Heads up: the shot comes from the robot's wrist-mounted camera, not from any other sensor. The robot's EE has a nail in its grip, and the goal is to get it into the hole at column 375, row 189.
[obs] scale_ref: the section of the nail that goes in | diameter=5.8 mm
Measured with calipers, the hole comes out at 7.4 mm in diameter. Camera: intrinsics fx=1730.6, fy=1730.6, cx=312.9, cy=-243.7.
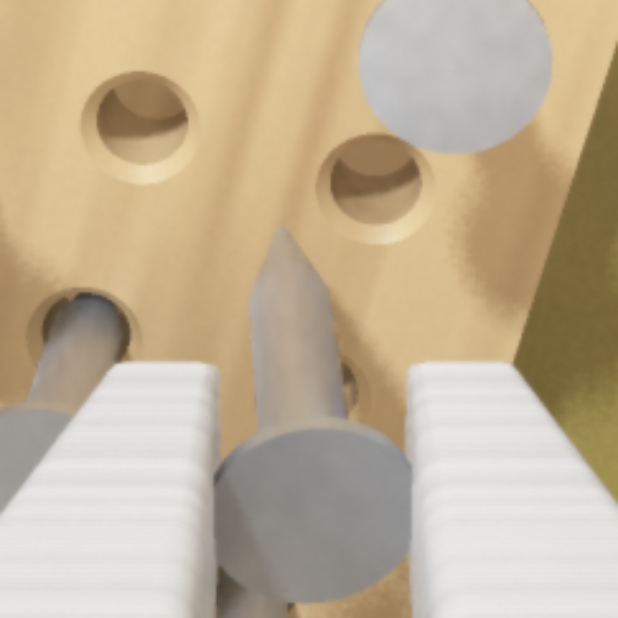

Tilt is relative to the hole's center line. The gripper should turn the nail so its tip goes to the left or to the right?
So the tip goes to the right.

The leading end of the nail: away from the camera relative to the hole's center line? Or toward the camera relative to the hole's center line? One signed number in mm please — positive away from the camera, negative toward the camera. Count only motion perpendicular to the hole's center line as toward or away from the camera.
-0.1

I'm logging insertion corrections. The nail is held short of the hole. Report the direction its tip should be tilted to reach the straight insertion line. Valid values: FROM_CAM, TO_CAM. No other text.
FROM_CAM

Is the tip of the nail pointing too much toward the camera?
Yes

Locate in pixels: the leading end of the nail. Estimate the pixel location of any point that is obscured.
[281, 231]

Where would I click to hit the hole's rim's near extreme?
[377, 146]

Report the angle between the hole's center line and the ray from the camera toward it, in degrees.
26°

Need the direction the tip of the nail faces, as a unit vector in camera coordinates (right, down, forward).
[-0.08, -0.32, 0.94]

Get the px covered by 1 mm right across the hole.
12.5

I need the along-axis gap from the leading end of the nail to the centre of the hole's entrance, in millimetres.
7.9 mm

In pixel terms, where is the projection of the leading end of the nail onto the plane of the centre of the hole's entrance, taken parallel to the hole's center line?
[286, 183]

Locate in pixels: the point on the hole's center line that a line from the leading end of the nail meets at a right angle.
[376, 237]
